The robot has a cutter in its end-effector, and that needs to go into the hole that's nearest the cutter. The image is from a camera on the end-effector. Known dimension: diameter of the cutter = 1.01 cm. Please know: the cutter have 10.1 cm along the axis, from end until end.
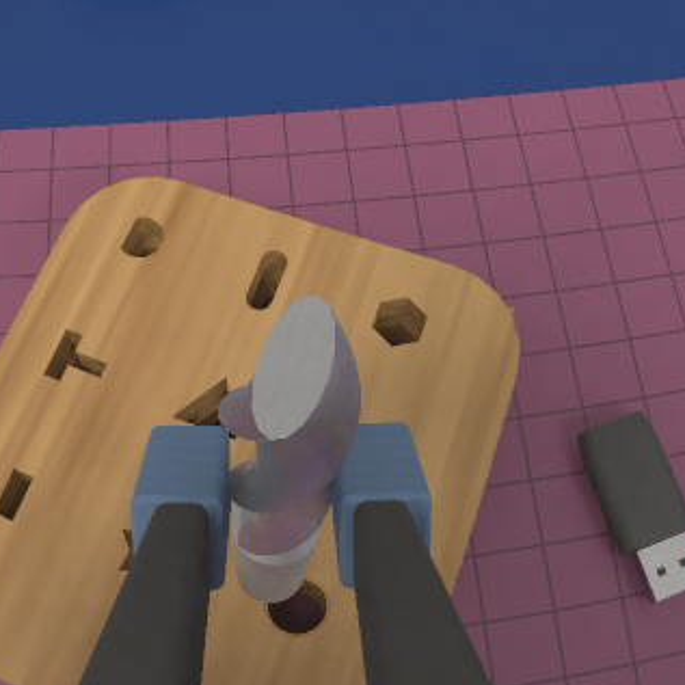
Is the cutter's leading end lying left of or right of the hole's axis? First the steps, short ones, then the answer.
Lower end at (270, 571), hole at (297, 605)
Gap along the axis ≈ 31.5 mm
Pushed straight in, it lands at (272, 599)
Its miss has a component of 25.0 px left
Scale that way ≈ 5.7 px/mm
Offset = 25.0 / 5.7 = 4.4 mm
=> Left
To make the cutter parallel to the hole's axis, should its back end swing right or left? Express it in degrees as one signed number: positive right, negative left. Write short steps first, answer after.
Lower end at (270, 571)
50 mm back along its center line: (277, 513)
If it were straight, that would be at (264, 496)
The difference has a component of 13.0 px right
At about 9.46 px/mm, that's 13.0 / 9.46 = 1.4 mm
Its back end leans asin(1.4 / 50) = 2° that way, so its lower end points left
=> -2
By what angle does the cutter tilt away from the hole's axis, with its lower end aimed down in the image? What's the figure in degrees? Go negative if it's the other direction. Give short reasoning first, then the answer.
Lower end at (270, 571)
50 mm back along its center line: (277, 513)
If it were straight, that would be at (264, 496)
The difference has a component of 17.0 px down in the image
At about 8.84 px/mm, that's 17.0 / 8.84 = 1.9 mm
Its back end leans asin(1.9 / 50) = 2° that way, so its lower end points up in the image
=> -2
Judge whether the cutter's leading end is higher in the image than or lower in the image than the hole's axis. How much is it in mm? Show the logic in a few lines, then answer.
Lower end at (270, 571), hole at (297, 605)
Gap along the axis ≈ 31.5 mm
Pushed straight in, it lands at (272, 599)
Its miss has a component of 6.0 px up in the image
Scale that way ≈ 5.33 px/mm
Offset = 6.0 / 5.33 = 1.1 mm
=> Higher, 1.1 mm
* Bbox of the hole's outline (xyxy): [267, 578, 326, 633]
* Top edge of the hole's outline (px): (297, 577)
